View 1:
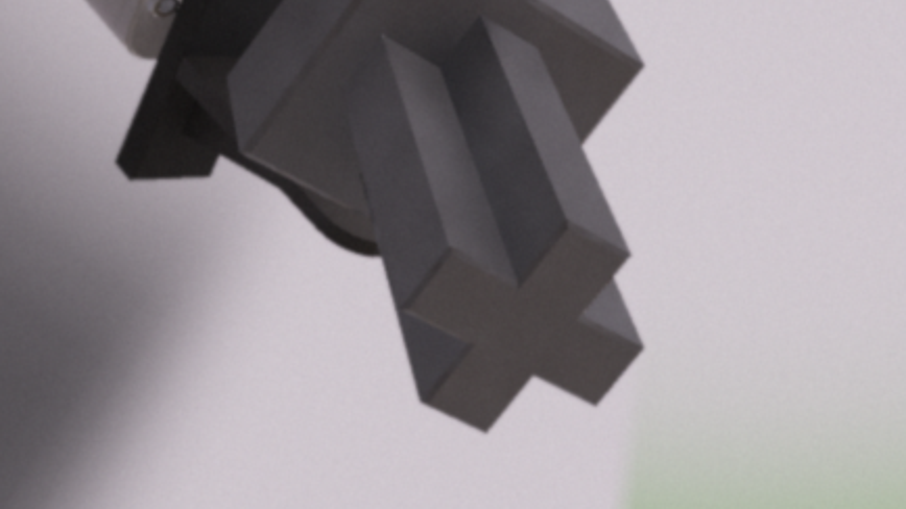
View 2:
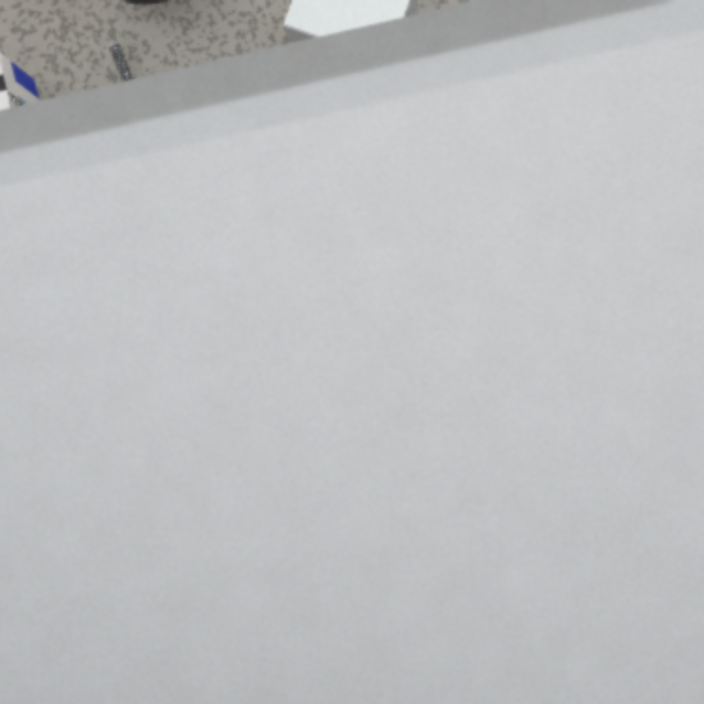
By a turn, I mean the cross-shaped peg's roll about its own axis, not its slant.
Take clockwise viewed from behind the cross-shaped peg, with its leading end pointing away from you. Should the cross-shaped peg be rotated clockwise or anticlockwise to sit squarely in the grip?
Clockwise
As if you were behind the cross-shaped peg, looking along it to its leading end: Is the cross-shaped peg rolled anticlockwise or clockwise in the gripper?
Anticlockwise
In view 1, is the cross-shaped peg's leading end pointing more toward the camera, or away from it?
Toward
